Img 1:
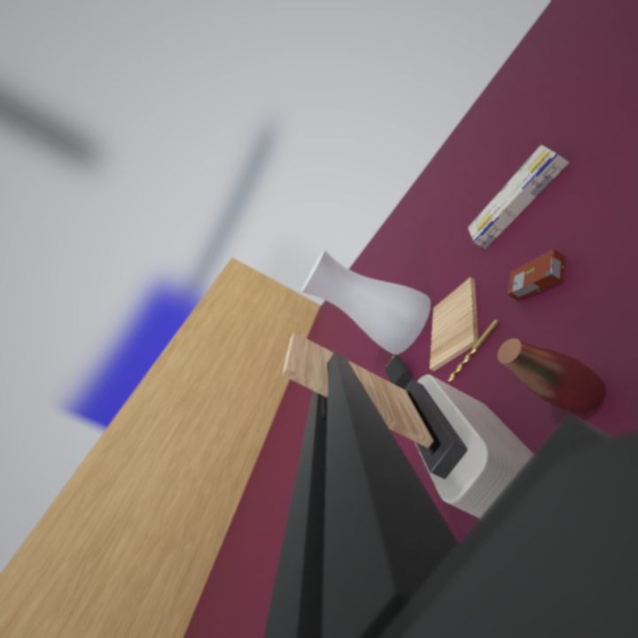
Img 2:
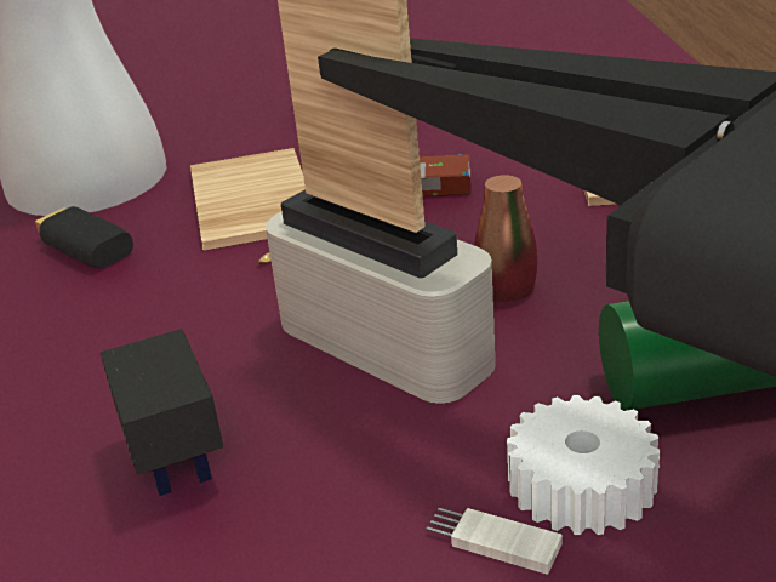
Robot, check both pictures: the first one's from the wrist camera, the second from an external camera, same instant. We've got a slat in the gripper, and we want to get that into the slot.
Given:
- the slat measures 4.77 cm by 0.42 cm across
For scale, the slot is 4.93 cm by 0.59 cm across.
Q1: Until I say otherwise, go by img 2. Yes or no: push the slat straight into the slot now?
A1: Yes. It's lined up and straight, so guide it straight in.
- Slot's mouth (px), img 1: [419, 418]
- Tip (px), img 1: [415, 415]
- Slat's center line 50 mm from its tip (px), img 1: [330, 372]
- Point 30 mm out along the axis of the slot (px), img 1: [369, 392]
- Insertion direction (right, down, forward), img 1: [0.87, 0.47, 0.13]
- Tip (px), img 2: [363, 209]
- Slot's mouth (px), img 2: [364, 216]
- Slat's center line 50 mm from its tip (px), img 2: [345, 57]
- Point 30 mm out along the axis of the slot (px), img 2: [355, 129]
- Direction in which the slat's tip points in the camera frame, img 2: [0.09, 0.84, 0.53]
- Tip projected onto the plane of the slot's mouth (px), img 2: [363, 216]
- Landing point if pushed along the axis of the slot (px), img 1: [419, 417]
